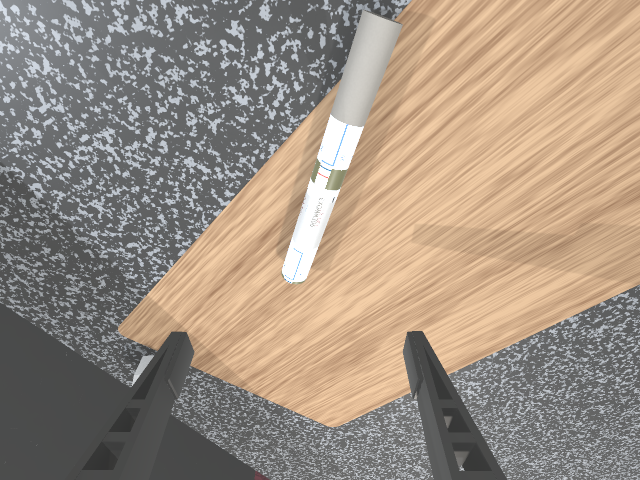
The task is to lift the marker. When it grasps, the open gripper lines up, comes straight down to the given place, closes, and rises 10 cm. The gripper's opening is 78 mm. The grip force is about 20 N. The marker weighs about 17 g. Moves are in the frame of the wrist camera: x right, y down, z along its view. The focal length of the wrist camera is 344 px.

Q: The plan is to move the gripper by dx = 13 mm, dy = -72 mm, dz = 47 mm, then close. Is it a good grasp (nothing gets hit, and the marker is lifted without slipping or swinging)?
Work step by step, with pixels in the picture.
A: Open fingertips: [251, 171] and [406, 170]
Their height above the table: 5 mm
Way in: clear.
The fingers overlap it by 11 mm from their tips.
Width at the pads: 19 mm
Once gripped, the pads press on it head-on.
Weight: about 17 g
Center of mass: [328, 176], 2 mm horizontally from the middle of where it's gripped
The pads can hold that.
Answer: Yes.

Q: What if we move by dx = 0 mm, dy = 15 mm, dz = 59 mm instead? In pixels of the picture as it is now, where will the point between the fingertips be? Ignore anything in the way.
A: [304, 337]

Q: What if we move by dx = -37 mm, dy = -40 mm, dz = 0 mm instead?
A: [194, 231]

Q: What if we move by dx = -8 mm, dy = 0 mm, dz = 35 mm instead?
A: [284, 319]

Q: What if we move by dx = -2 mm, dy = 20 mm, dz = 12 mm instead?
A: [293, 382]
